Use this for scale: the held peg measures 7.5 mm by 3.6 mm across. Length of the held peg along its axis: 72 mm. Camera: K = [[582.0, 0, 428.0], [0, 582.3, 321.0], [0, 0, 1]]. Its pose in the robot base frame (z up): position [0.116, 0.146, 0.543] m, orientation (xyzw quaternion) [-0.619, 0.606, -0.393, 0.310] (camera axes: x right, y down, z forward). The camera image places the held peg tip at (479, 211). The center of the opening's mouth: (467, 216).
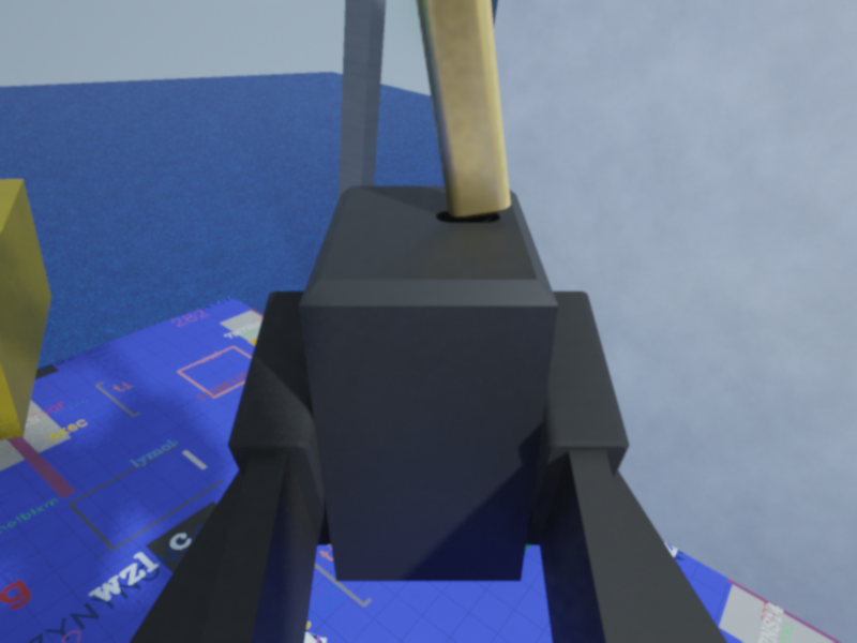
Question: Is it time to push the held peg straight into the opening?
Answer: Not yet. Swing the held peg's tail end 9° right, pivoting on its tip. Move the held peg 1.4 mm left. Then slide it straight in.

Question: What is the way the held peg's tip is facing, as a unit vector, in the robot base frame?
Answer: [0.00, -0.27, -0.96]
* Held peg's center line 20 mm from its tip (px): (456, 29)
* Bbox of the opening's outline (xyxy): [435, 210, 500, 222]
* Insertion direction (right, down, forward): [0.00, 0.85, 0.53]
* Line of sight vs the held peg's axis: 69°
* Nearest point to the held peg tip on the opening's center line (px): (468, 211)
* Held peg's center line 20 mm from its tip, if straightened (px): (488, 26)
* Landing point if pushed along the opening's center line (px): (479, 216)
